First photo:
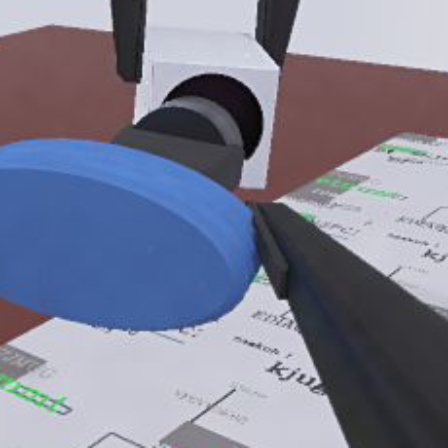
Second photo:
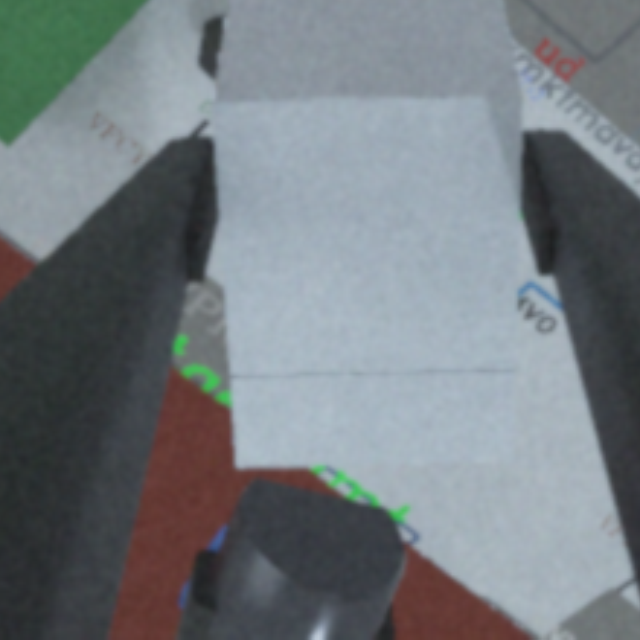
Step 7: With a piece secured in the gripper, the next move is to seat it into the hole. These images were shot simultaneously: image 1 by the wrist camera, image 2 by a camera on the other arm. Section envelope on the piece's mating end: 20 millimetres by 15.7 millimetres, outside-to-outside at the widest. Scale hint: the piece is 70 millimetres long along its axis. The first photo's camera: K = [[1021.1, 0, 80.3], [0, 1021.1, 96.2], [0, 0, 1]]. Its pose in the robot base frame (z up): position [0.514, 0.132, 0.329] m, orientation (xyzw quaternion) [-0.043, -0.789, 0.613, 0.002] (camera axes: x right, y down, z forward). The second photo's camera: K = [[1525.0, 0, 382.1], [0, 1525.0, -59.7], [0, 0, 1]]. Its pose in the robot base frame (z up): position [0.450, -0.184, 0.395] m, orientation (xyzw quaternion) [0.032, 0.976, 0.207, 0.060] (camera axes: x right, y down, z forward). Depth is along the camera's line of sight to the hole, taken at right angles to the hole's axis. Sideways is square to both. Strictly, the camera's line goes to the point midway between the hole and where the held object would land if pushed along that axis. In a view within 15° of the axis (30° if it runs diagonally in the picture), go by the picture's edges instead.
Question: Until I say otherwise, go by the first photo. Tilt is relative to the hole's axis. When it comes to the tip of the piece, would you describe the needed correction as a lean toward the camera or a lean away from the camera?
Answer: Toward

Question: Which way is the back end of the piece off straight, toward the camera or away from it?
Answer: Toward the camera, by 12°.

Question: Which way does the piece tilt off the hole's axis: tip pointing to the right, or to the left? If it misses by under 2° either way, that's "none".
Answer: Right

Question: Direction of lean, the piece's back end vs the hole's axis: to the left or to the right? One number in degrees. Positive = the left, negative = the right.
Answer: 16

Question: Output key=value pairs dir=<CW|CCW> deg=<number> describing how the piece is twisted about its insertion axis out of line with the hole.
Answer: dir=CW deg=2

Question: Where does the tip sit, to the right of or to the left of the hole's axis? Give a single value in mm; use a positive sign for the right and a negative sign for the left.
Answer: -4.8

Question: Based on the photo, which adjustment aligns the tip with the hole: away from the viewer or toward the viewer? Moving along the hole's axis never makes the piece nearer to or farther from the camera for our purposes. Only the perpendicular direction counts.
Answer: Away

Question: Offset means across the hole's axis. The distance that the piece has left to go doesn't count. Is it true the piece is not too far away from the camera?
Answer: Yes
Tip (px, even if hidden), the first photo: x=193, y=145
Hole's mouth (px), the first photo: x=210, y=125
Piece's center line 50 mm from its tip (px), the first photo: x=114, y=210
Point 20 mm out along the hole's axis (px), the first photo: x=222, y=153
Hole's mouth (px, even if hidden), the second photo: x=373, y=375
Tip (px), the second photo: x=323, y=526
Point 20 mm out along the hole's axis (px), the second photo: x=375, y=518
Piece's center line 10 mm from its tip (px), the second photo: x=295, y=594
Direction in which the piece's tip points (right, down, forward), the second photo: [0.33, -0.89, -0.32]
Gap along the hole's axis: 20.0 mm
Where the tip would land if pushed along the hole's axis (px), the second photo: x=317, y=383
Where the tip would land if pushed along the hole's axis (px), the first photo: x=183, y=119
